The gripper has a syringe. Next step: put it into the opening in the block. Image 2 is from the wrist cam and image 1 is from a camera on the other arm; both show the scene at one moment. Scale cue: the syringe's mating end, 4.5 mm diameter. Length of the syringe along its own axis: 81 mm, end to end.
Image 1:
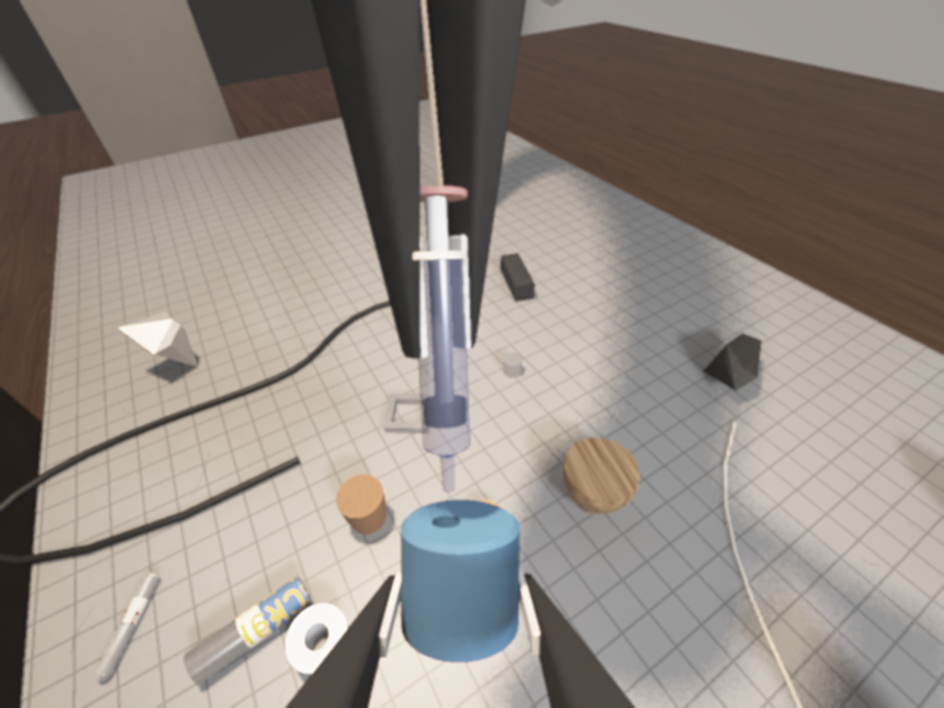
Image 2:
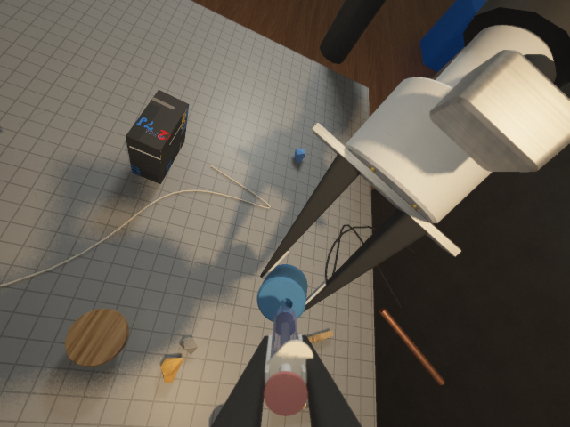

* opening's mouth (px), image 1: (446, 521)
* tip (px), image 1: (448, 489)
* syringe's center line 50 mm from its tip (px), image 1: (440, 313)
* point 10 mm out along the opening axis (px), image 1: (446, 487)
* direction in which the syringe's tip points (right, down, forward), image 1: [0.03, 0.98, 0.19]
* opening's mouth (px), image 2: (286, 303)
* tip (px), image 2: (285, 308)
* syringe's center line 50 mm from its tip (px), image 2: (285, 349)
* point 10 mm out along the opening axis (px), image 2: (284, 310)
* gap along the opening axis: 9.8 mm
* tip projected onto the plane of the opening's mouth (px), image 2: (286, 302)
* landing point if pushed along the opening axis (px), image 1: (448, 523)
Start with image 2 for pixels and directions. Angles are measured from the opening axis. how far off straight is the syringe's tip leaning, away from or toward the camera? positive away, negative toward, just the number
+5.9°
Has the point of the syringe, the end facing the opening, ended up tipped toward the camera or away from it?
Away from it
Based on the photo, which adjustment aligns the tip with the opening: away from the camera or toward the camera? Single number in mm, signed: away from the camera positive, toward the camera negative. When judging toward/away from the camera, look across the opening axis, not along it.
1.3
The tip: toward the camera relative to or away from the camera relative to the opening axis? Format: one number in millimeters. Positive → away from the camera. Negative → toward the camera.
-1.3
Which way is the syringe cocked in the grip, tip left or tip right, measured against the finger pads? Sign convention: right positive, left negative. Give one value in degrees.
0.0
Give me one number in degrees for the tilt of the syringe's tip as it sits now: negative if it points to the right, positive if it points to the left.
+5.8°
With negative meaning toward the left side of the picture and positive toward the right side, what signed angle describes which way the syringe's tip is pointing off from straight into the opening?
-5.8°
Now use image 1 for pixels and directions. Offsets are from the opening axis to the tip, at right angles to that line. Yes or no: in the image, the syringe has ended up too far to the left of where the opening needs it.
No
